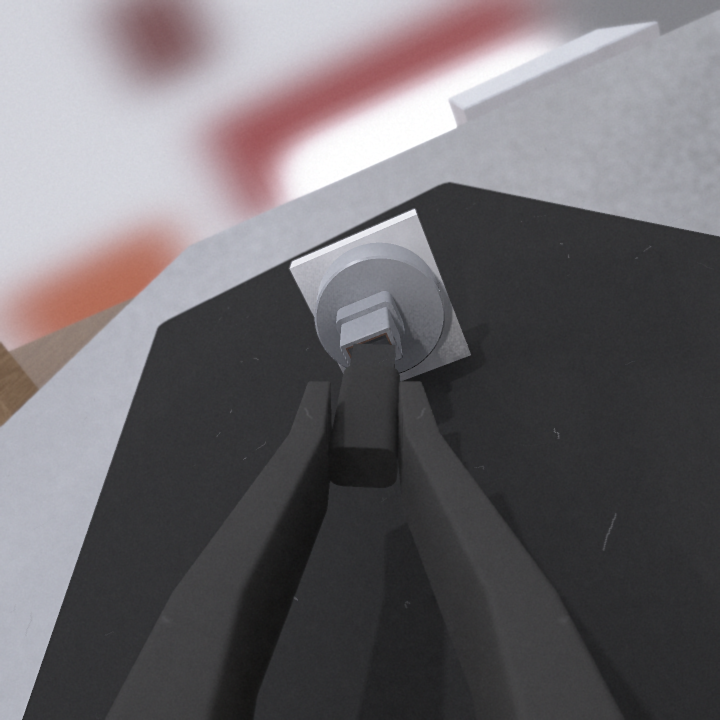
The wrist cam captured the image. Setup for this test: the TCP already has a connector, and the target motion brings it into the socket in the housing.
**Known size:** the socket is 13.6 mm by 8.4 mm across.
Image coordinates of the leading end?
[374, 355]
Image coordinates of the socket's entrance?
[371, 352]
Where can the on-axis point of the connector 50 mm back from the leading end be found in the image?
[363, 451]
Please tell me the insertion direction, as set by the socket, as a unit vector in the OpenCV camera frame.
[-0.01, -0.46, 0.89]
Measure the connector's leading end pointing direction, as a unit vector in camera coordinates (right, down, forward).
[0.07, -0.48, 0.87]
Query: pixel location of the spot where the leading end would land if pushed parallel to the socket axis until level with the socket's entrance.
[374, 343]
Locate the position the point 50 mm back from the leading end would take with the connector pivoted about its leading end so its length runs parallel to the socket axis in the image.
[378, 446]
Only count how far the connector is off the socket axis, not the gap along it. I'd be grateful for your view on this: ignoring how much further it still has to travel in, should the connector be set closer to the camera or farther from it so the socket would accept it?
farther
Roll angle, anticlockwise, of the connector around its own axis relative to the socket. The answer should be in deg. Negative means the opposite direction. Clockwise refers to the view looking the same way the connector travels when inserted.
-23
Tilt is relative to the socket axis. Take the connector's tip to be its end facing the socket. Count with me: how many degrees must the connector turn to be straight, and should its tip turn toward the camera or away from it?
2 degrees, away from the camera.
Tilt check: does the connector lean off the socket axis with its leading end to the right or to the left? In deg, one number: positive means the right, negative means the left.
+4
